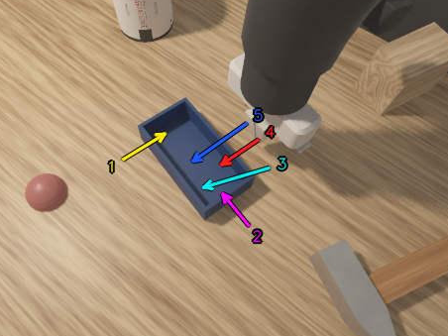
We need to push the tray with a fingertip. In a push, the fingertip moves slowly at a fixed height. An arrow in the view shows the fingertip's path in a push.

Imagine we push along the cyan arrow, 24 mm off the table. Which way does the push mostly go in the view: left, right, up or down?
left

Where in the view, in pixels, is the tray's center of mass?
[194, 158]

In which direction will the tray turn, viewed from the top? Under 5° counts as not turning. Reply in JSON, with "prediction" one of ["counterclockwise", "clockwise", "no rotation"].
{"prediction": "clockwise"}
